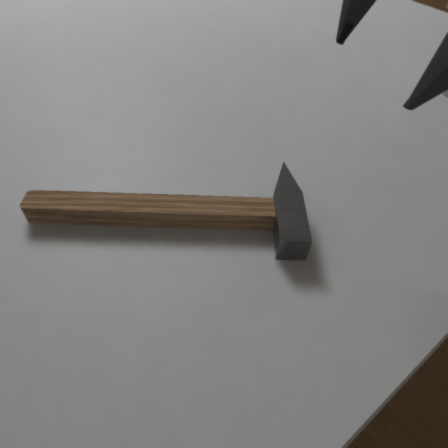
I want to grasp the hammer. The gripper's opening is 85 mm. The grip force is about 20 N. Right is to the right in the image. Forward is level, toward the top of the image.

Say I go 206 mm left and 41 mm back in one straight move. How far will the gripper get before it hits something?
All the way
